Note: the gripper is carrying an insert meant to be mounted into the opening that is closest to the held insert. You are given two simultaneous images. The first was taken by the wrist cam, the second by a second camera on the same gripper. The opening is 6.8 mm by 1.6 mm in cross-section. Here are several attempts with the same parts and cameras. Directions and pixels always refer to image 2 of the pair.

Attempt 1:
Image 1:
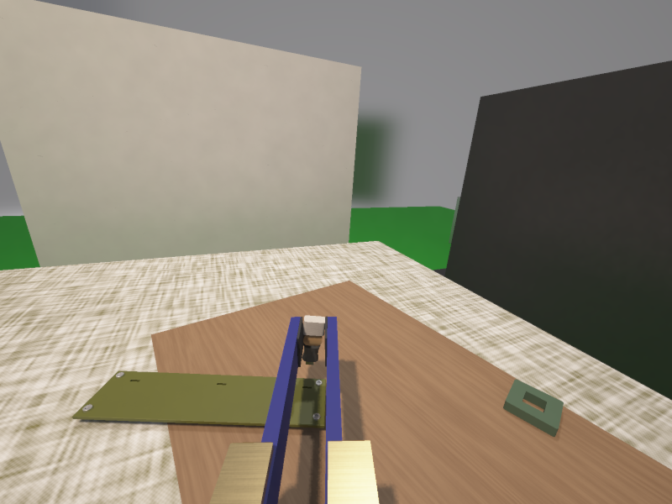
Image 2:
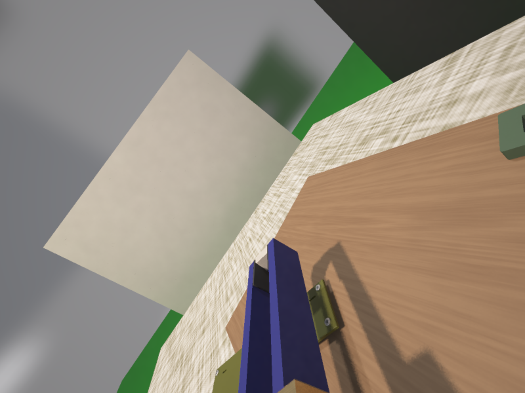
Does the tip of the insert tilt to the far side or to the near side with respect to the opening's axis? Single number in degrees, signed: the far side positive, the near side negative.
2

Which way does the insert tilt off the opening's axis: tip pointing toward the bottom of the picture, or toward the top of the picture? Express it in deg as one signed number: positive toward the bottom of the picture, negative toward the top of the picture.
4

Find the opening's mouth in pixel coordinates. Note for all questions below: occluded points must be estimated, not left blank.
(312, 298)

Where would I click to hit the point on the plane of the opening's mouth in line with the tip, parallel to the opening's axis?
(310, 287)

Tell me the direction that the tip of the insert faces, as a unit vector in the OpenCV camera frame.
[0.75, 0.61, 0.26]

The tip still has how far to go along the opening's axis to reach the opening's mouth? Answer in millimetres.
12.2 mm

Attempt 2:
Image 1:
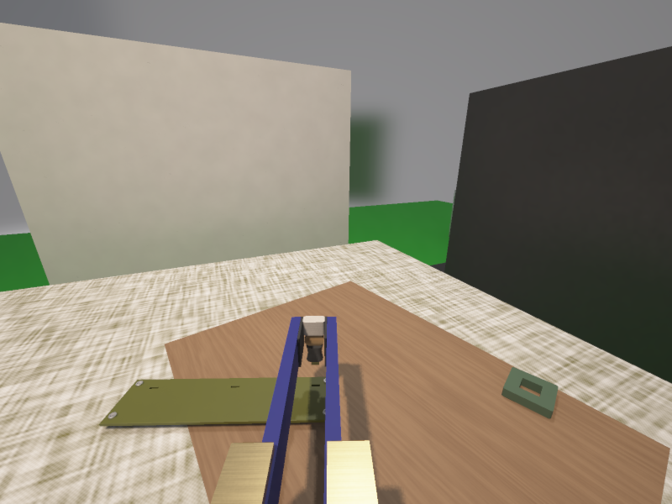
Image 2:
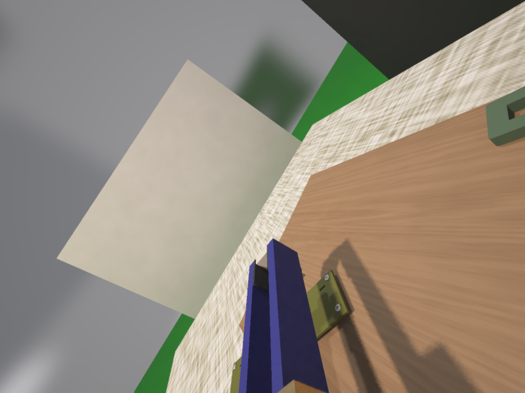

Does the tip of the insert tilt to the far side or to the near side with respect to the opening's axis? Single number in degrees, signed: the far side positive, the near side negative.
0

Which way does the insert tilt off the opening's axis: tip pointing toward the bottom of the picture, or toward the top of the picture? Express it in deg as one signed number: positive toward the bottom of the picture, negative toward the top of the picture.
0

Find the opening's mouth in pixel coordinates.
(322, 288)

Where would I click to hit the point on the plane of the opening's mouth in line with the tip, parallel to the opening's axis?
(322, 288)

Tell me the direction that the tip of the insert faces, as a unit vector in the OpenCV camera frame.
[0.83, 0.52, 0.22]

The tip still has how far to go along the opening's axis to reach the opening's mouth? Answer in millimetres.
20.5 mm

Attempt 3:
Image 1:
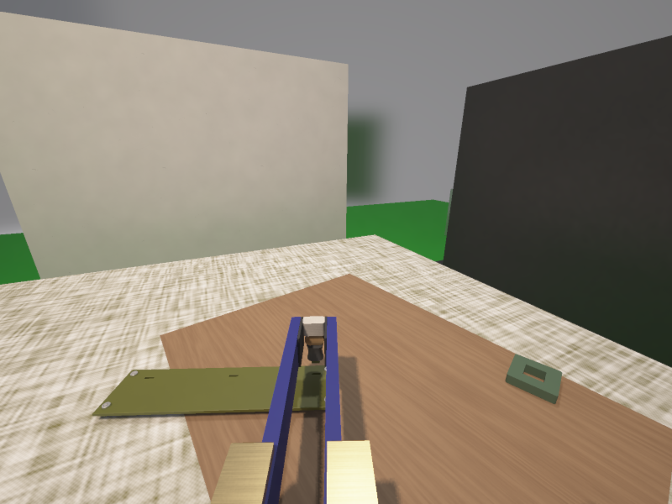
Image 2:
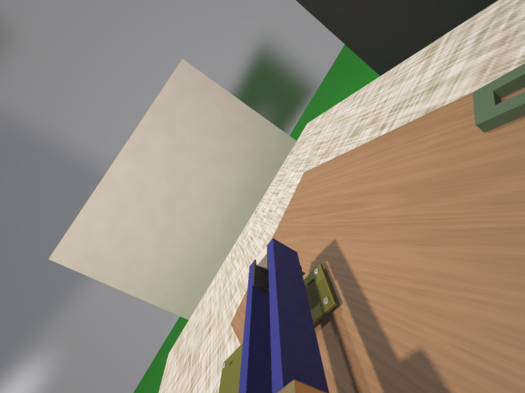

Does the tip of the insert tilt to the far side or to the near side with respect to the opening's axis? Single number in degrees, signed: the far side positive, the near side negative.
3

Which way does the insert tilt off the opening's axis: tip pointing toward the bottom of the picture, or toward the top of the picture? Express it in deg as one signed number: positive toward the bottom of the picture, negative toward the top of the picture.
-3

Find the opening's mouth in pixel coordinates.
(311, 282)

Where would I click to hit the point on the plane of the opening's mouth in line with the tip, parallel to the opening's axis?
(310, 279)

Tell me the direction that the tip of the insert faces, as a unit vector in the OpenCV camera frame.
[0.83, 0.48, 0.28]

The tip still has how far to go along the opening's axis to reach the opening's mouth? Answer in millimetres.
7.7 mm

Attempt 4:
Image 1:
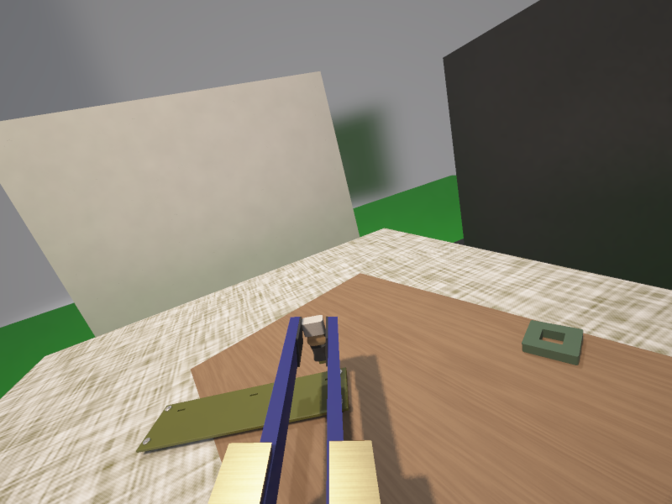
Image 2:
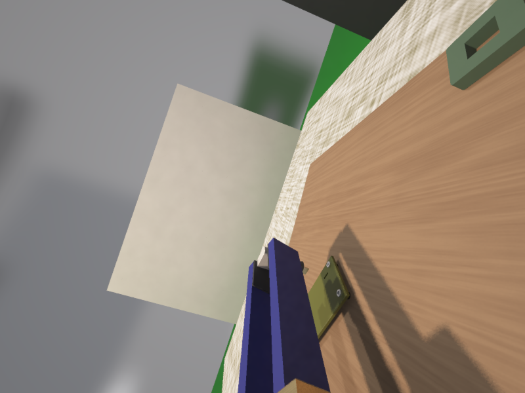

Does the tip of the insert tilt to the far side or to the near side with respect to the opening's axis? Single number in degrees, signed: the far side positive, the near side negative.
4

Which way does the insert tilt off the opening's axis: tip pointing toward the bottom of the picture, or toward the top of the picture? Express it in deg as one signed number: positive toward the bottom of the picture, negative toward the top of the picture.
1

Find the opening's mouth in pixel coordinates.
(325, 275)

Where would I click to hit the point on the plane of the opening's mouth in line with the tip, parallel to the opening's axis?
(326, 277)

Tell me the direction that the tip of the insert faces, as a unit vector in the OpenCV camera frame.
[0.92, 0.35, 0.18]

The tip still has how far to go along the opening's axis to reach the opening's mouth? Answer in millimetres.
17.0 mm

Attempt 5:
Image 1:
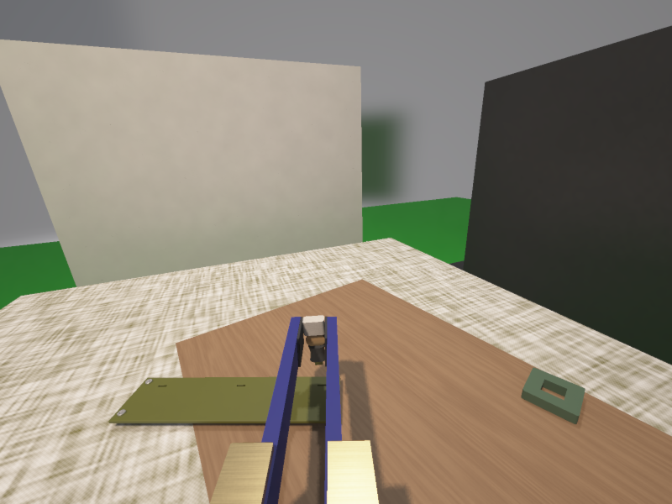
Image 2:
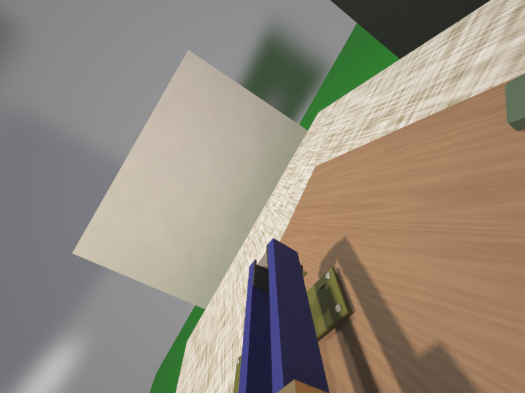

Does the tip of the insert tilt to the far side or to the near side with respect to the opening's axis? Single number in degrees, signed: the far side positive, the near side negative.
-2

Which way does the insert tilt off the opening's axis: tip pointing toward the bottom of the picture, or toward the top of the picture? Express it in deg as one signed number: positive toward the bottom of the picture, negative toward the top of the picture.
-2

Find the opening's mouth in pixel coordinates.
(323, 286)

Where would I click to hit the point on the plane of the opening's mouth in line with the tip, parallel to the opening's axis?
(320, 283)

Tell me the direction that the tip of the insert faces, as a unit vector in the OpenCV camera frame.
[0.87, 0.45, 0.18]

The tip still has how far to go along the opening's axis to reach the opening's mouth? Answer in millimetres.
15.7 mm
